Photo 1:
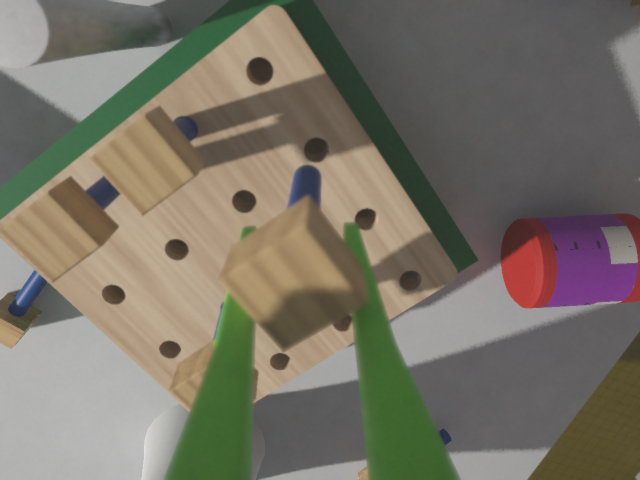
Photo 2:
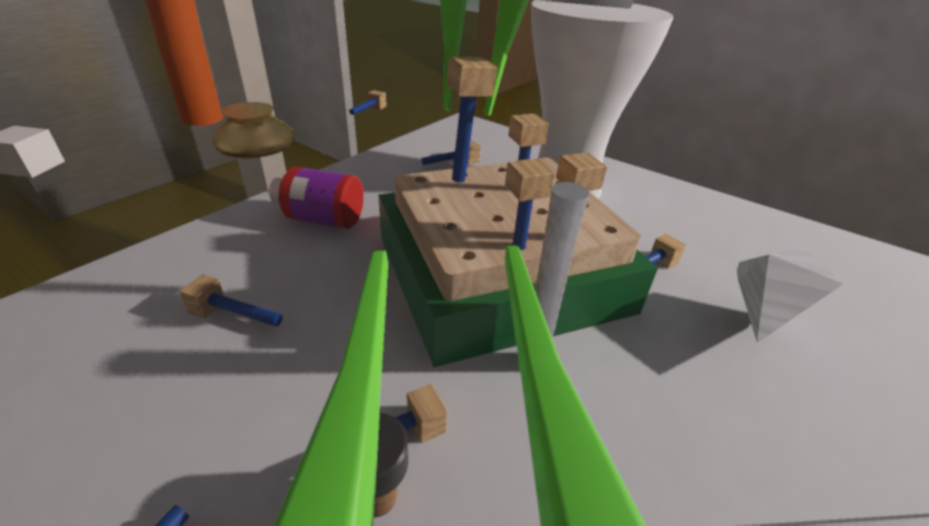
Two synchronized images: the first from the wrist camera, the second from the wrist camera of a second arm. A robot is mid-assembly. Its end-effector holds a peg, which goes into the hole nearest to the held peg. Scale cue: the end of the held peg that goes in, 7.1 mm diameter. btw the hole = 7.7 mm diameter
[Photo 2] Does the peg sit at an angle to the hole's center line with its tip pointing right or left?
left
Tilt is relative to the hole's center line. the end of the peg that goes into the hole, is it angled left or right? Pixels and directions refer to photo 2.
left
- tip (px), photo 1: [307, 178]
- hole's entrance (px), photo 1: [316, 150]
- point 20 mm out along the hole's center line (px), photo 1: [319, 167]
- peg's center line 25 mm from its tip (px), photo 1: [303, 215]
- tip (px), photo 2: [458, 179]
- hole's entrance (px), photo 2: [449, 226]
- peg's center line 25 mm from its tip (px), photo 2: [464, 131]
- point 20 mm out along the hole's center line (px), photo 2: [450, 193]
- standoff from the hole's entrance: 28.0 mm
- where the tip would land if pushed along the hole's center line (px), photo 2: [456, 226]
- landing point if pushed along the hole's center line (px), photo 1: [304, 152]
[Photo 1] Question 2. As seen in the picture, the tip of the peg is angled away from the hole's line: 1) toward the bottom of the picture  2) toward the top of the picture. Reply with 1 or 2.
2
